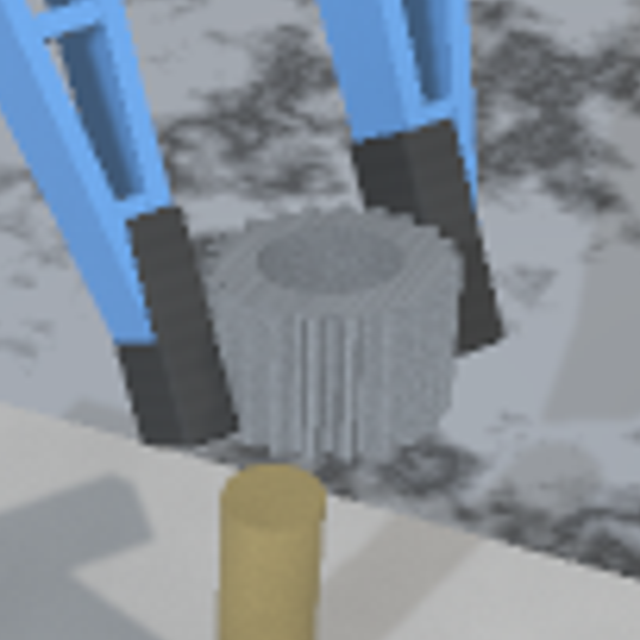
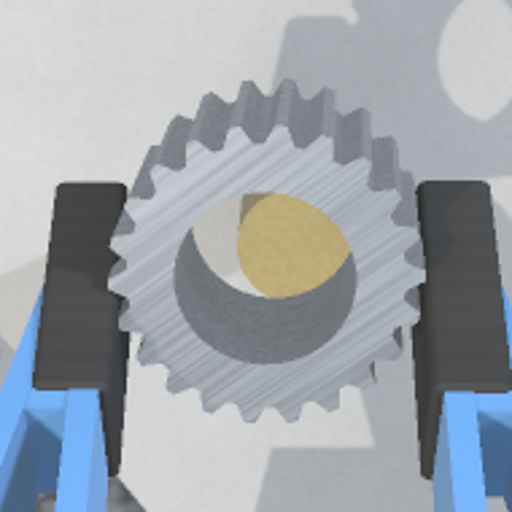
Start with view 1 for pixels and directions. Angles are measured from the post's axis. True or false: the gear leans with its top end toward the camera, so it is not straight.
False
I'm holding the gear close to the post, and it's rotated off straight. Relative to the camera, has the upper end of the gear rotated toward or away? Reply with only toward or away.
away
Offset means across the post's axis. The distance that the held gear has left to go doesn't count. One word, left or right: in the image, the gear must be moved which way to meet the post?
left
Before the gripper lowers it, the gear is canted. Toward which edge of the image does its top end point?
Left
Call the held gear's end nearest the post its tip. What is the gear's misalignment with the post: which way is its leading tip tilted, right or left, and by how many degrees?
Right, 1.9 degrees
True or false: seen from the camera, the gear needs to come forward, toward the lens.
False
